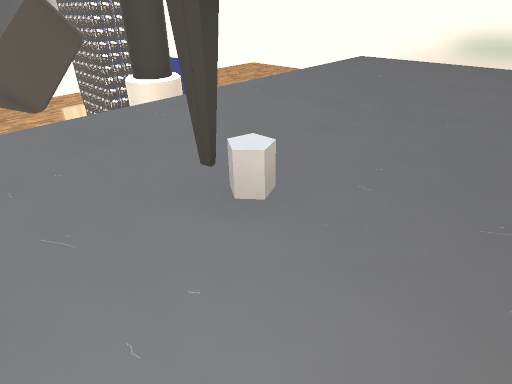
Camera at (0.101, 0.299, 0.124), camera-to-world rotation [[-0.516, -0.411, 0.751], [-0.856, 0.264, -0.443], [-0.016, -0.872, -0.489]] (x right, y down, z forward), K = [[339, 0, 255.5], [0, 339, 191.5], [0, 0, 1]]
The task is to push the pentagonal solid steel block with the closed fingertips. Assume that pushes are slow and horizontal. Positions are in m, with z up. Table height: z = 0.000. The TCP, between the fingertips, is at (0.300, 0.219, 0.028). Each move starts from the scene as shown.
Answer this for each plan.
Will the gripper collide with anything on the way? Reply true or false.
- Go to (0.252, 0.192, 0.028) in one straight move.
false
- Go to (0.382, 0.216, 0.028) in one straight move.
false
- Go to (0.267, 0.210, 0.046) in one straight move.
false
